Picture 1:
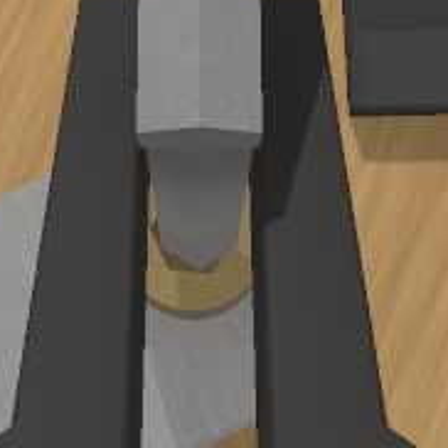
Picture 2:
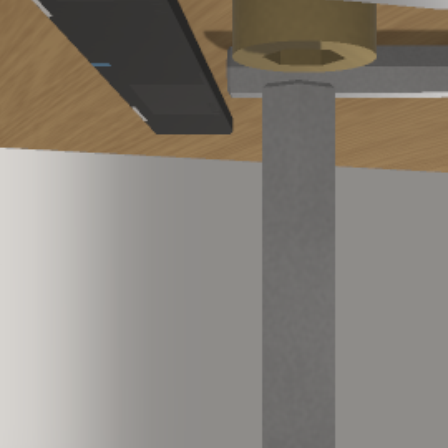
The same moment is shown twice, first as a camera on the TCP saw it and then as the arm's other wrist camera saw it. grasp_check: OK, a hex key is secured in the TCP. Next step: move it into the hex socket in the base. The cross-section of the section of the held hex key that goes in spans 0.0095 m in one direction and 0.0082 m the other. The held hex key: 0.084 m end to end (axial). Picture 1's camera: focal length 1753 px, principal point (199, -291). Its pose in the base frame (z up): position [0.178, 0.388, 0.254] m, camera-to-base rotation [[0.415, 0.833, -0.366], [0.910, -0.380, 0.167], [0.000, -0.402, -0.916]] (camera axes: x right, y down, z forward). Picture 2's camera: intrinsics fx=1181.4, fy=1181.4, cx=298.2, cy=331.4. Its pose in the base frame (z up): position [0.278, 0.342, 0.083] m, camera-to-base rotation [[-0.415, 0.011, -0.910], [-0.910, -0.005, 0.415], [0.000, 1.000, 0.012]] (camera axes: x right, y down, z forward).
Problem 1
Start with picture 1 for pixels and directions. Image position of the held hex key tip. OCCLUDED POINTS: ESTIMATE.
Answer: (199, 225)
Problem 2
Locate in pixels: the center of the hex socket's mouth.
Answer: (193, 232)
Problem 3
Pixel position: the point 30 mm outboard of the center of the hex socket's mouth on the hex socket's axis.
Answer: (192, 191)
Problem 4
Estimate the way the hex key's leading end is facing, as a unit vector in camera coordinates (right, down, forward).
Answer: [0.00, 0.40, 0.92]
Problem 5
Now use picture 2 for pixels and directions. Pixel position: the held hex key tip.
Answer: (298, 86)
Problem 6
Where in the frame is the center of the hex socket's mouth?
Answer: (304, 57)
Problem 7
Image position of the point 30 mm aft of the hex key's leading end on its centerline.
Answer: (298, 348)
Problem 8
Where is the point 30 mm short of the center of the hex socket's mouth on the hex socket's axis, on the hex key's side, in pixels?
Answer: (304, 319)
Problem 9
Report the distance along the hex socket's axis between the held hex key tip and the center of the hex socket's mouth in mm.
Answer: 3.3 mm
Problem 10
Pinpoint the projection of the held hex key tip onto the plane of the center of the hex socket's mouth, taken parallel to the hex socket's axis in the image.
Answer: (298, 58)
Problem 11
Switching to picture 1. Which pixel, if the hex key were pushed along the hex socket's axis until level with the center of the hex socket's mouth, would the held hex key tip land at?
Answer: (199, 229)
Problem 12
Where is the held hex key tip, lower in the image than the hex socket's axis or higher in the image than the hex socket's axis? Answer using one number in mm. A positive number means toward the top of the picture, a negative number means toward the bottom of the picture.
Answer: 0.3
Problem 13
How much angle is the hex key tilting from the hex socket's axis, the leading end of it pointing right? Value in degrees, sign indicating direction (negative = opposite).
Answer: 0
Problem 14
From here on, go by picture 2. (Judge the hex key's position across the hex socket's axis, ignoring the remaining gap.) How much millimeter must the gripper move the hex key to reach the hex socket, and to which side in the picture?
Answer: 0.7 mm to the right
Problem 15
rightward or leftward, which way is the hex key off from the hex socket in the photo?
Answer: leftward
